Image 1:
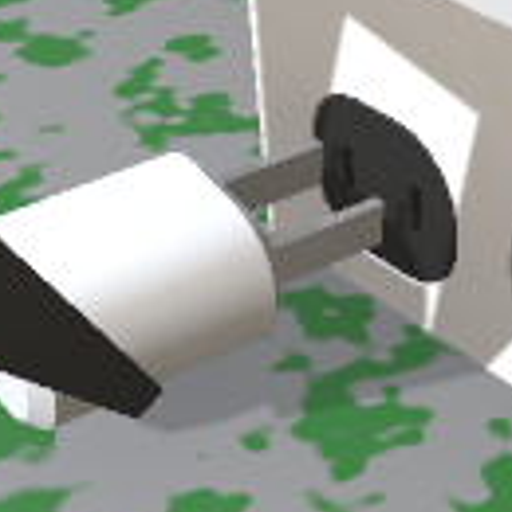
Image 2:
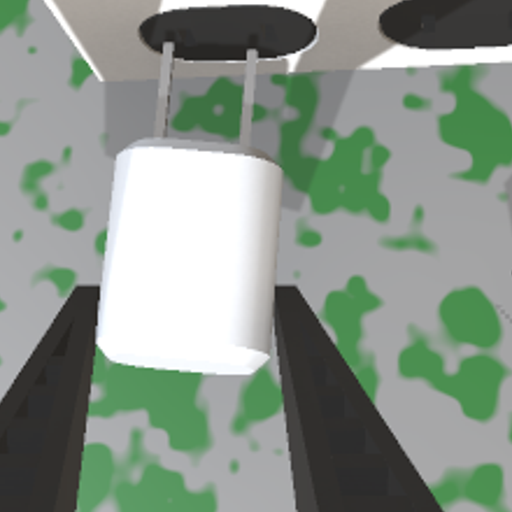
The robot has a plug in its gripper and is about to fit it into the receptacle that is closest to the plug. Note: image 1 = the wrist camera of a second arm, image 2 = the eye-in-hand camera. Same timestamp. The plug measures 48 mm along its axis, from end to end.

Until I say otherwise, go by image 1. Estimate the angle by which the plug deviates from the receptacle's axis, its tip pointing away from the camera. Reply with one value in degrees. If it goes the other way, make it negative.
-4
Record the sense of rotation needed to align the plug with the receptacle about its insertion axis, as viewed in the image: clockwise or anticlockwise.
anticlockwise
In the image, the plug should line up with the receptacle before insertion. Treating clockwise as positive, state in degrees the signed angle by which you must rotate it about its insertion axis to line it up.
-11°
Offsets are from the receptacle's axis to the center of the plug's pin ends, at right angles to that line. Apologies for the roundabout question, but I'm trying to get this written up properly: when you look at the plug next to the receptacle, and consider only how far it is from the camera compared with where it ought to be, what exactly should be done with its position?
Move it closer to the camera
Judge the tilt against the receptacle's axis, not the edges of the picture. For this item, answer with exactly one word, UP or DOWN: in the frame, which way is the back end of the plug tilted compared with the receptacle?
UP
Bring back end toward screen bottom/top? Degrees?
Toward screen bottom, 2°
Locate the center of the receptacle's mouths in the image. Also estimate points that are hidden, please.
(381, 190)
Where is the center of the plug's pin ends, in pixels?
(350, 189)
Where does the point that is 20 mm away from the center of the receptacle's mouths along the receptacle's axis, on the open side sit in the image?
(244, 252)
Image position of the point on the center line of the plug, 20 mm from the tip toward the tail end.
(205, 248)
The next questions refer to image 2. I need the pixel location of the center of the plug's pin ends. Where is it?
(210, 51)
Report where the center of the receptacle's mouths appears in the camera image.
(228, 35)
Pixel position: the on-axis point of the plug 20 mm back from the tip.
(198, 177)
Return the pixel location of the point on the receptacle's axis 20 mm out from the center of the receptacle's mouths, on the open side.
(226, 159)
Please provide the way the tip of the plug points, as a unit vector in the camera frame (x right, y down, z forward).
[0.09, -0.94, 0.34]
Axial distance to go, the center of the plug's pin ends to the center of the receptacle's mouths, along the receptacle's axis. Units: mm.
2.6 mm
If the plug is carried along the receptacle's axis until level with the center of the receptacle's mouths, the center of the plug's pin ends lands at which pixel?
(210, 36)
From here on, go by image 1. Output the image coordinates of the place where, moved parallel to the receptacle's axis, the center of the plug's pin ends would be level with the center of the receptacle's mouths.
(367, 181)
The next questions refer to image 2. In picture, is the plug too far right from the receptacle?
No
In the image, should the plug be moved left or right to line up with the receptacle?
Right
